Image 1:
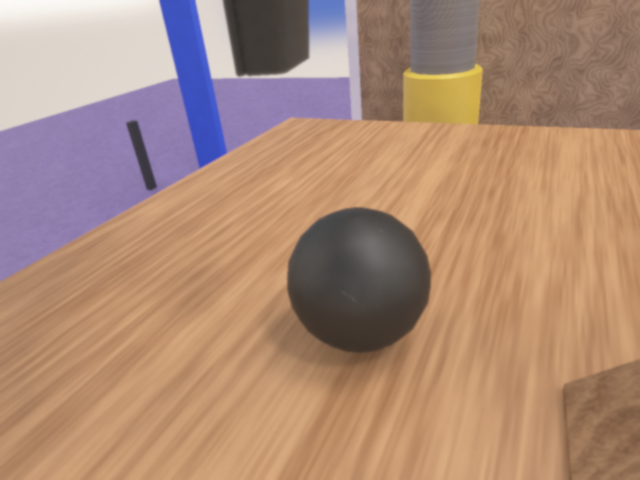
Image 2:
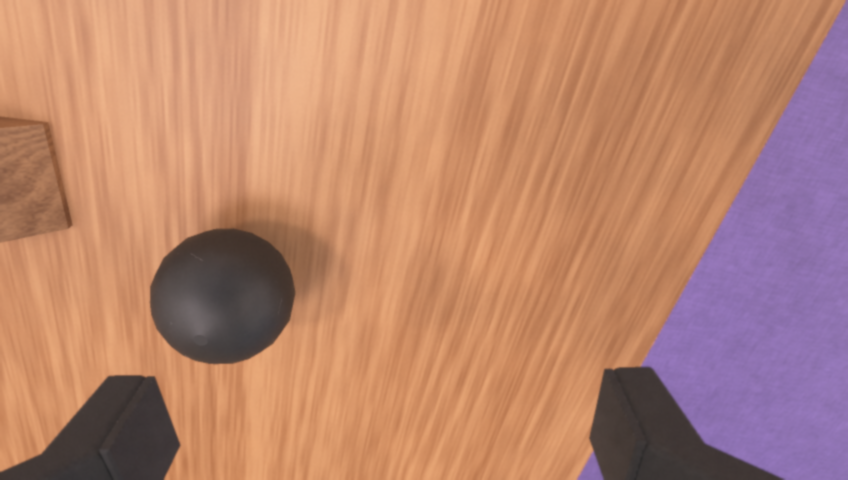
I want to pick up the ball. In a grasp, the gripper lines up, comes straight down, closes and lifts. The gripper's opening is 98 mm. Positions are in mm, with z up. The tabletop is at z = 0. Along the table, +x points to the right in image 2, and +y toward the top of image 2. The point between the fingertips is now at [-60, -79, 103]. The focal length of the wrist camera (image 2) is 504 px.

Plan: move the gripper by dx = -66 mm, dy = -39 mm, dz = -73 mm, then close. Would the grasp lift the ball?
Yes

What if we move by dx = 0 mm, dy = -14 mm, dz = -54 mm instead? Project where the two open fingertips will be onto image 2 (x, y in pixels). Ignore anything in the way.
[247, 315] and [538, 310]

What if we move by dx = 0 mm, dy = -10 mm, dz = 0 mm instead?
[180, 440] and [588, 434]

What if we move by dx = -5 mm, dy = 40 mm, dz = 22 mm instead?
[13, 340] and [650, 330]
